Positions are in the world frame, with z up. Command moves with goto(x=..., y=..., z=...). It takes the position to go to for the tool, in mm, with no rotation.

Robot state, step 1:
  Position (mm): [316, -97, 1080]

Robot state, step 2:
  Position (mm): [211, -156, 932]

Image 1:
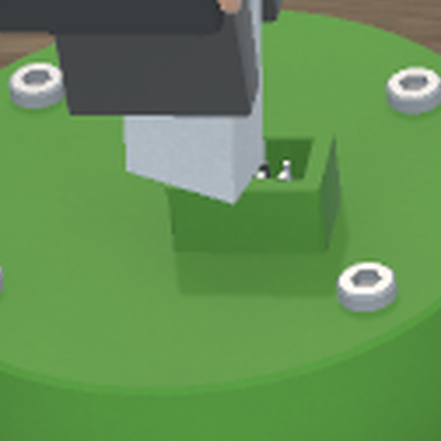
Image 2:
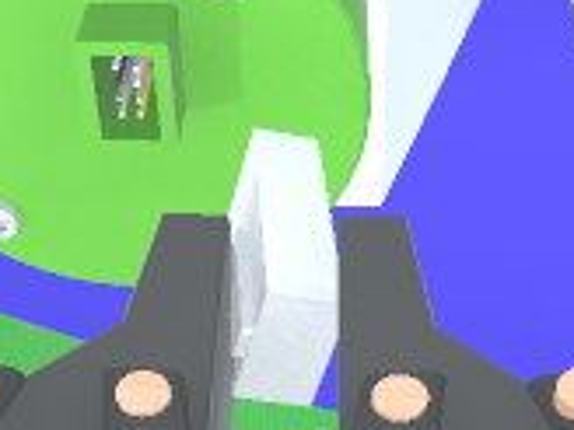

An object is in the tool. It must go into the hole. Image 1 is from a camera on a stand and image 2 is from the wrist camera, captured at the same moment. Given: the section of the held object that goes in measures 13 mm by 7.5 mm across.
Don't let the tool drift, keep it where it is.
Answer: goto(x=211, y=-156, z=932)
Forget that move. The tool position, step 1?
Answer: [316, -97, 1080]
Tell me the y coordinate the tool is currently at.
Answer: -156
